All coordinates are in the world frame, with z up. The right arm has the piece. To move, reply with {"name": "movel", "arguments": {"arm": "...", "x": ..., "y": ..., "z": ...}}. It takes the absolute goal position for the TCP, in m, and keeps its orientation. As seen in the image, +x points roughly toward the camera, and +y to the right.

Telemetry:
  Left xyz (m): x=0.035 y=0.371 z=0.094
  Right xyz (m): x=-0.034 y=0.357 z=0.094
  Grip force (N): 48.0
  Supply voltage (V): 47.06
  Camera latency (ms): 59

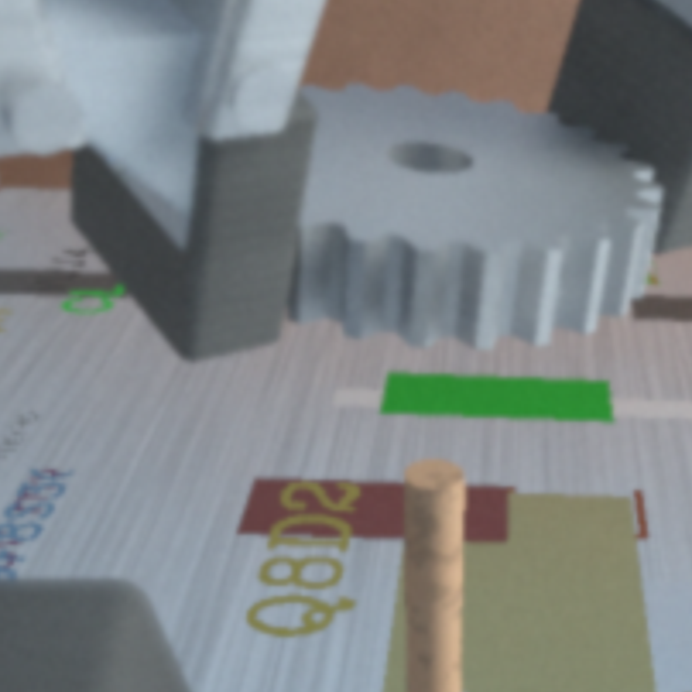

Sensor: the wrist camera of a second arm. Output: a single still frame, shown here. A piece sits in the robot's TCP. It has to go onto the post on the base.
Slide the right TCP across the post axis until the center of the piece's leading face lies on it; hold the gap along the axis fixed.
{"name": "movel", "arguments": {"arm": "right", "x": -0.038, "y": 0.358, "z": 0.094}}
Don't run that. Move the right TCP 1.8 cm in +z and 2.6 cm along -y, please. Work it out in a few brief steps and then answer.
Now at x=-0.034 y=0.357 z=0.094
Move by x=0.000 y=-0.026 z=0.018
x: -0.034 + 0.000 = -0.034
y: 0.357 - 0.026 = 0.331
z: 0.094 + 0.018 = 0.112
=> {"name": "movel", "arguments": {"arm": "right", "x": -0.034, "y": 0.331, "z": 0.112}}
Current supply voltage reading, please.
47.06 V
